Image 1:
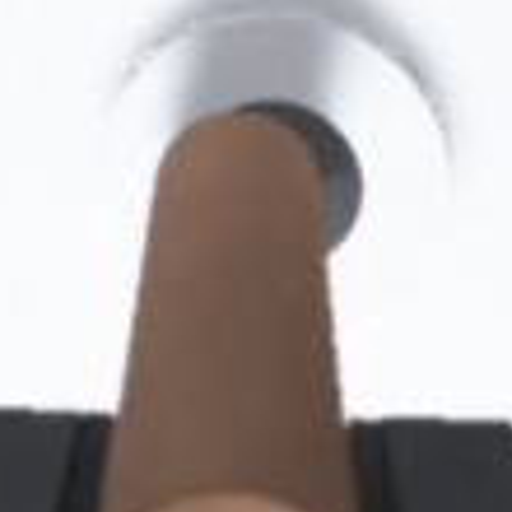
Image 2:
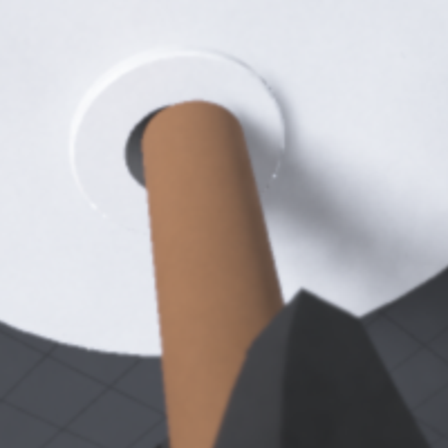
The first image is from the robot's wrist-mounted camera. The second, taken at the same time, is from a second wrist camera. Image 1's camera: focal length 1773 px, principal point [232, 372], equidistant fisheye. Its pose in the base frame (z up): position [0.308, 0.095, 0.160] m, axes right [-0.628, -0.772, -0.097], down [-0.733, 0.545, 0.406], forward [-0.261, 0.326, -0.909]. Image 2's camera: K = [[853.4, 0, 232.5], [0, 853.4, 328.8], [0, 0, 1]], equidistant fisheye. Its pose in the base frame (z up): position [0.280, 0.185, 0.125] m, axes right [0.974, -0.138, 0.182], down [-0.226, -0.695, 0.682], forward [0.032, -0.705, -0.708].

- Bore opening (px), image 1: [273, 188]
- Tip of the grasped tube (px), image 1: [236, 191]
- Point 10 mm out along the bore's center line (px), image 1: [262, 232]
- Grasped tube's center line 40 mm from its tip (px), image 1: [230, 433]
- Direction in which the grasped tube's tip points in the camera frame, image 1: [0.01, -0.42, 0.91]
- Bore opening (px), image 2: [179, 151]
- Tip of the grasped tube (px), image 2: [193, 142]
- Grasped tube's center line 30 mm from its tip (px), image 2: [223, 325]
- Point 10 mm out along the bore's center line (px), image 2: [190, 196]
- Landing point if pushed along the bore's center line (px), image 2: [191, 135]
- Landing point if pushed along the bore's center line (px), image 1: [238, 183]
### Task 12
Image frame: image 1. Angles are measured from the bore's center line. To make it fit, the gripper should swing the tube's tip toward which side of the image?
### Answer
Right
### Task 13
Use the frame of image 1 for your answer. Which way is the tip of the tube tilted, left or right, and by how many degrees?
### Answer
Left, 5 degrees
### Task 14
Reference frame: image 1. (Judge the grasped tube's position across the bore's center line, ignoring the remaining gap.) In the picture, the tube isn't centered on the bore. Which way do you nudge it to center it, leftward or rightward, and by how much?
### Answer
Rightward, 2.6 mm
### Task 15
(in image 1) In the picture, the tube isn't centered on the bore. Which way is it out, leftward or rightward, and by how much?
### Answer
Leftward, 2.6 mm
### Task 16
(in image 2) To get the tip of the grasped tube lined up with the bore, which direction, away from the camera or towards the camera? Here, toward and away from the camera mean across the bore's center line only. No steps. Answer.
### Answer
Away
